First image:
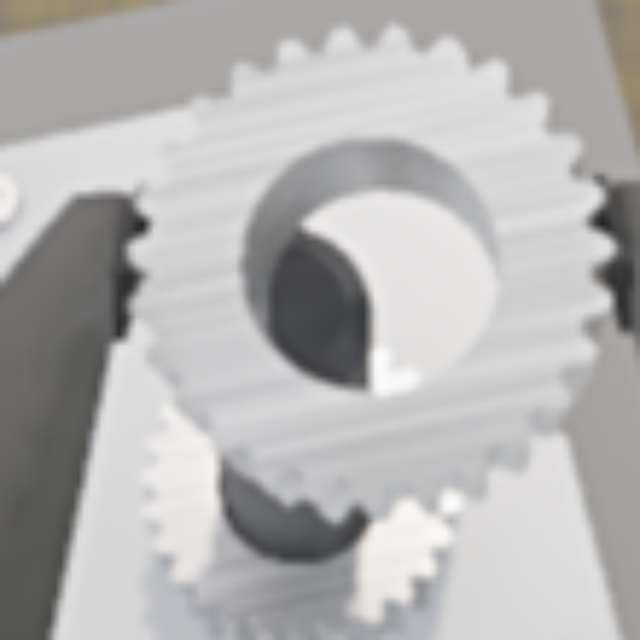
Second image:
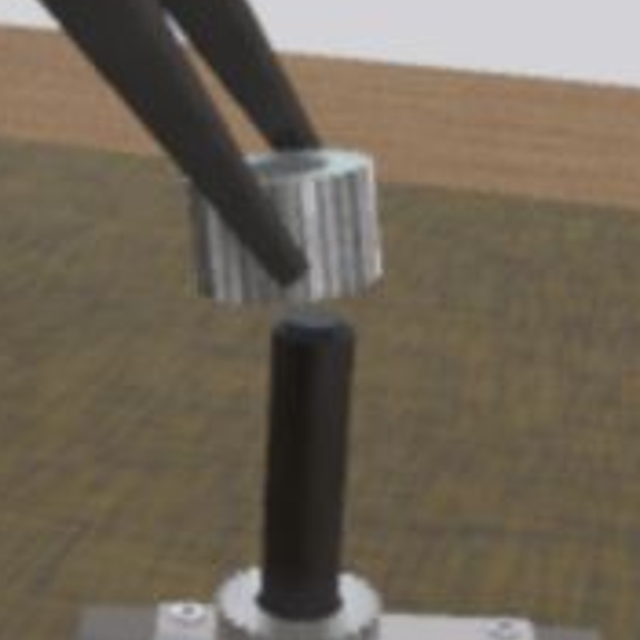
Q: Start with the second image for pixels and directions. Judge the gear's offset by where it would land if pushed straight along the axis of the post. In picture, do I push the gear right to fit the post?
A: Yes

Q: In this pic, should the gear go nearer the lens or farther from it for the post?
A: Farther

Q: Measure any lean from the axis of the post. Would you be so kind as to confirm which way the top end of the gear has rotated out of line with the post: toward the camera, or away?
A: Away

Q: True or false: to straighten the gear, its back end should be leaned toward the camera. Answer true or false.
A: true

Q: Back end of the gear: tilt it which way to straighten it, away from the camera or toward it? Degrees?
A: Toward the camera, 4°

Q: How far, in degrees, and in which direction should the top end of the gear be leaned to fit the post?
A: 8° to the right
